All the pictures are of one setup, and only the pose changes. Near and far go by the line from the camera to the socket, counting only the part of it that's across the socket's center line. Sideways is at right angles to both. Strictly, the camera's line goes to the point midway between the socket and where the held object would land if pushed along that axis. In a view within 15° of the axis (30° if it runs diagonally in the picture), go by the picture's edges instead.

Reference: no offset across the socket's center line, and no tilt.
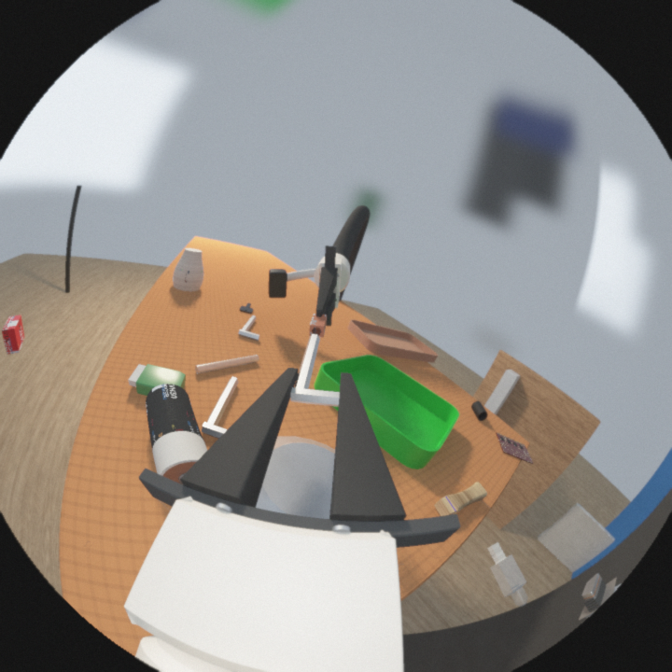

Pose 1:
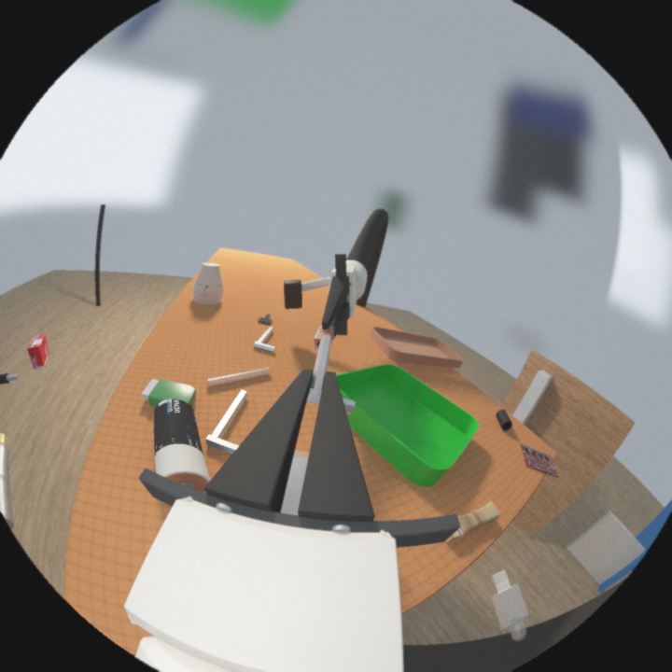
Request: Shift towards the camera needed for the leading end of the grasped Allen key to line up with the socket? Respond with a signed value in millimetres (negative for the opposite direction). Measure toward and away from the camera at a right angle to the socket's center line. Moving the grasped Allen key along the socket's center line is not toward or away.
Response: -8.4

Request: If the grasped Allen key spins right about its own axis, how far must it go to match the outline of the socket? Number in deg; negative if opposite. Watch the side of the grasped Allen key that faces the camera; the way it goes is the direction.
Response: -22

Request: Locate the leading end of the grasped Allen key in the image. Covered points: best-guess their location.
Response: (326, 339)

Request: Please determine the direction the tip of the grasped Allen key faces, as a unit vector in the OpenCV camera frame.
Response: [0.06, -0.50, 0.86]

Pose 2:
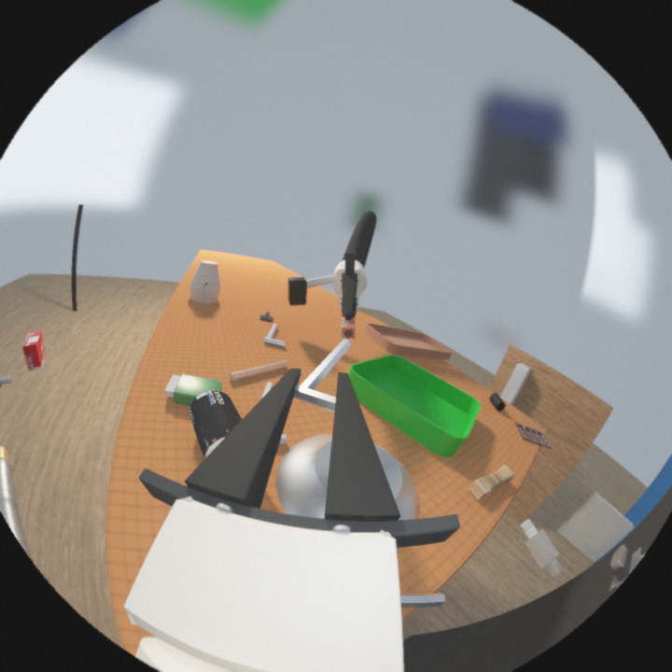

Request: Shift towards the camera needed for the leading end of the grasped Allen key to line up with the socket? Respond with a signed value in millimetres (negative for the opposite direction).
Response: -5.2

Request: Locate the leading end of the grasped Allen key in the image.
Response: (346, 343)

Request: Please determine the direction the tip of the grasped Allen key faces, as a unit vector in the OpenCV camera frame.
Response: [0.43, -0.42, 0.80]

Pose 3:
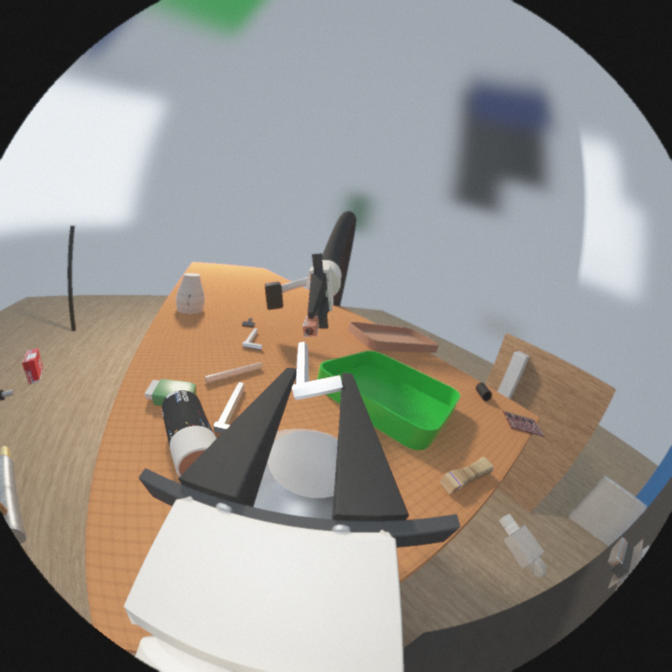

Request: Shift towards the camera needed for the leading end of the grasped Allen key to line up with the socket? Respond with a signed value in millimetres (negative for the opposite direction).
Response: -0.2

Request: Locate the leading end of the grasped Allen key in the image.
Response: (302, 346)

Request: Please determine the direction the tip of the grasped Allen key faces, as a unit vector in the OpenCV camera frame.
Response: [-0.12, -0.35, 0.93]

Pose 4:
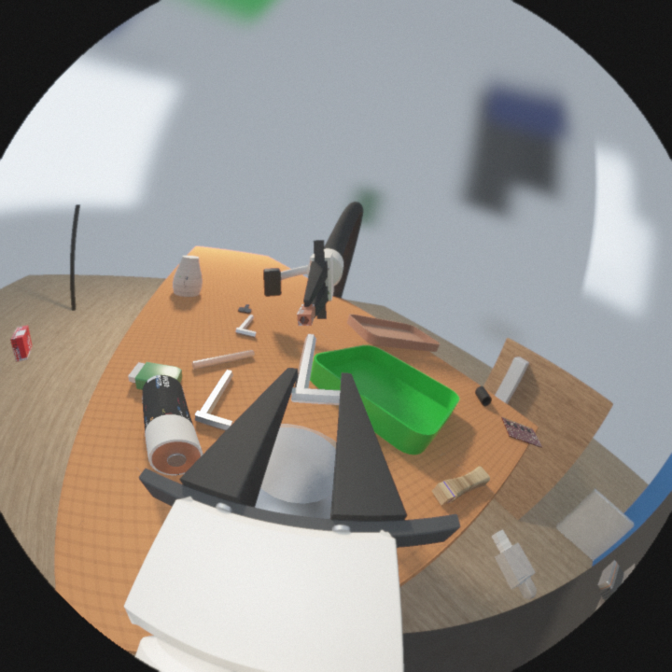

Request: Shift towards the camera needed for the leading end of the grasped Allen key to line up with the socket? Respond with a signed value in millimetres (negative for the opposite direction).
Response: +3.3

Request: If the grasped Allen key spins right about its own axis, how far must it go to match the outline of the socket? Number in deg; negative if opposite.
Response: -4

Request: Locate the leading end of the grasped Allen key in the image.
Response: (311, 338)

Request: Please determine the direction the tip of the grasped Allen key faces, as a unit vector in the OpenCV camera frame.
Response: [0.01, -0.50, 0.87]

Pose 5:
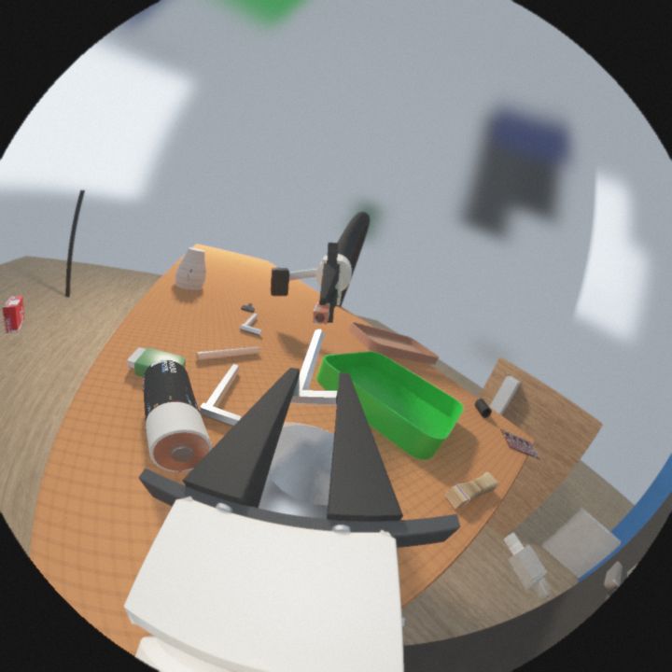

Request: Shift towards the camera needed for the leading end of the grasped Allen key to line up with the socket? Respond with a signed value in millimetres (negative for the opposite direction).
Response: +6.0

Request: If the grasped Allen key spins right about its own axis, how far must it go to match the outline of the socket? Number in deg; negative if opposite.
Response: +11

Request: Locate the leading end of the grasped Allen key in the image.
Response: (319, 333)

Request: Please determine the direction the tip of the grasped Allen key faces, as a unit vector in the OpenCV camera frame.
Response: [0.13, -0.57, 0.81]
